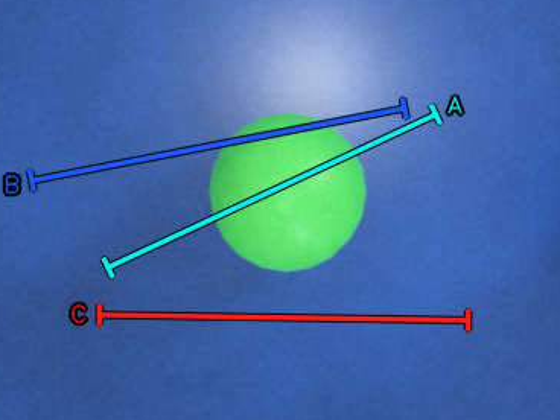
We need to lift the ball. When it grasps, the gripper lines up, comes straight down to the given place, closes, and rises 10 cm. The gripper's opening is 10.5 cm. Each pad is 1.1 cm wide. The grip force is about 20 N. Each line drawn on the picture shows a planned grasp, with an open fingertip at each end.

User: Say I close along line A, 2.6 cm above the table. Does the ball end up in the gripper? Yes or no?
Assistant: Yes
